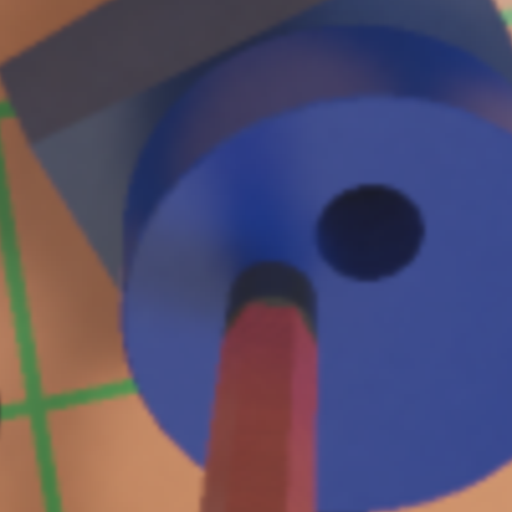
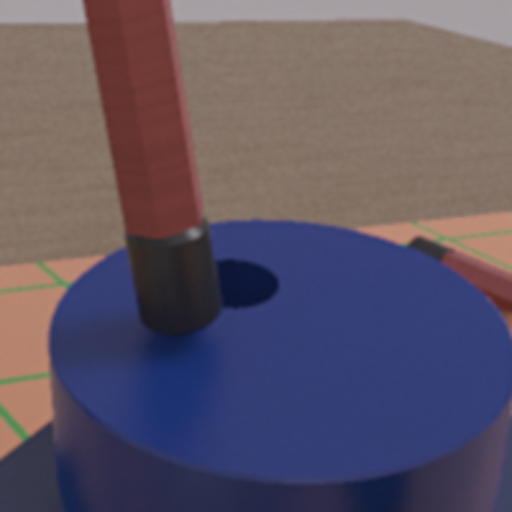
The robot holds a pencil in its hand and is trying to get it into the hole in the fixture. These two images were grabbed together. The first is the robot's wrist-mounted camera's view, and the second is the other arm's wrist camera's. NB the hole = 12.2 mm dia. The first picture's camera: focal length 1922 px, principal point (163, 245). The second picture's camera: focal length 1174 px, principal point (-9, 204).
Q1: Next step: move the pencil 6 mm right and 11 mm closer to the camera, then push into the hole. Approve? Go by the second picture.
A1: No. That move goes the wrong way. Swing the pencil's tail end 8° right and 5° closer to the camera, pivoting on its leading end. Move the pencil 6 mm right and 11 mm farther from the camera. Then slide it straight in.
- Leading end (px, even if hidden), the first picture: (272, 299)
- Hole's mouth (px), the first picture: (369, 233)
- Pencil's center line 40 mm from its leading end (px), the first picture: (261, 455)
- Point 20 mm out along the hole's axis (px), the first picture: (390, 322)
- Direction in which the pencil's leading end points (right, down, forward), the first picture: [0.08, -0.33, 0.94]
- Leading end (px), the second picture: (181, 319)
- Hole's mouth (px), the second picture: (231, 283)
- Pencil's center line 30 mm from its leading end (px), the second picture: (141, 84)
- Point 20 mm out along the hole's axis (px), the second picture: (233, 142)
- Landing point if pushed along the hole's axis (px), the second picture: (182, 332)
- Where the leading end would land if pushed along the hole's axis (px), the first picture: (271, 291)

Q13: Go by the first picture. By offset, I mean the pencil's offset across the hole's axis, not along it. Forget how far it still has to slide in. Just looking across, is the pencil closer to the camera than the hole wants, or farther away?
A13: farther away

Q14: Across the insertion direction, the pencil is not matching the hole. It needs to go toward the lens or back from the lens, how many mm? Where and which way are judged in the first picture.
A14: Toward the lens, 5 mm.
